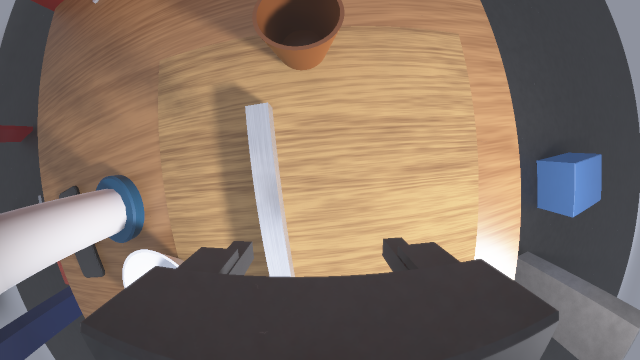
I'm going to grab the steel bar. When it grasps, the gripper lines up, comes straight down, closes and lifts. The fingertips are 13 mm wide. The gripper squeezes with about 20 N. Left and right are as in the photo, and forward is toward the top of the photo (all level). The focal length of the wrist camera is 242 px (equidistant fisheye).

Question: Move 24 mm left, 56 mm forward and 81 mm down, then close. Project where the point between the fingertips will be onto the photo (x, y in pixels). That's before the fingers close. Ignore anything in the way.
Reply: (292, 161)

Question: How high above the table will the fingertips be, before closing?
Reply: 16 mm

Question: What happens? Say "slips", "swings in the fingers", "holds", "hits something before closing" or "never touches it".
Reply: swings in the fingers
